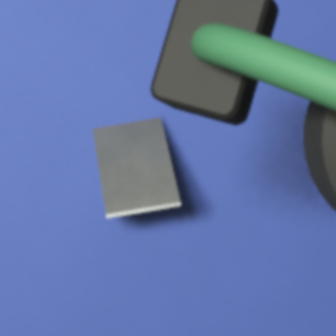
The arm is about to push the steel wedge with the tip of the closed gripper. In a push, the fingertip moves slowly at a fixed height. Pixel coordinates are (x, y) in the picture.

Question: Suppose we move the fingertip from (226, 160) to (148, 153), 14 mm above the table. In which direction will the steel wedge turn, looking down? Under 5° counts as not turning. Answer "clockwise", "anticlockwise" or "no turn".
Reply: anticlockwise

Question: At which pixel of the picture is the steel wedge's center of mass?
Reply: (136, 176)

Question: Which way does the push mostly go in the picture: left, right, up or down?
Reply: left
